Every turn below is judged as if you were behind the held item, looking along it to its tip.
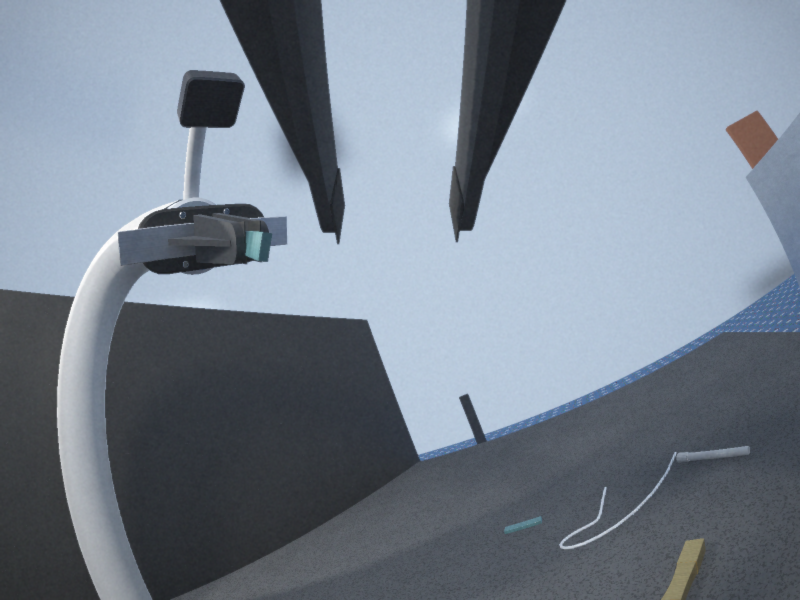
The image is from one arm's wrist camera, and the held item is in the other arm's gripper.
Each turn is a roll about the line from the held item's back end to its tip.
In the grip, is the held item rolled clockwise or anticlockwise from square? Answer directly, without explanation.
anticlockwise
